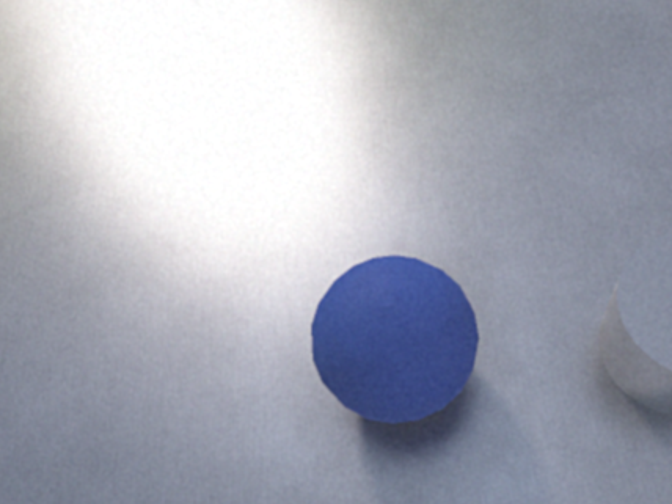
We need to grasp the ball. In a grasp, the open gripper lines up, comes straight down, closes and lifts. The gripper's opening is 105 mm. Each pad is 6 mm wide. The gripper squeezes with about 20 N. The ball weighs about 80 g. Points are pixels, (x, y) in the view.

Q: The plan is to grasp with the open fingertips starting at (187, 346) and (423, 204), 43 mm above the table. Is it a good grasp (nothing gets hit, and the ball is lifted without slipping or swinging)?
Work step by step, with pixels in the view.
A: Way in: clear.
Between the pads: nothing. They close 5 mm to the side of it.
Answer: No
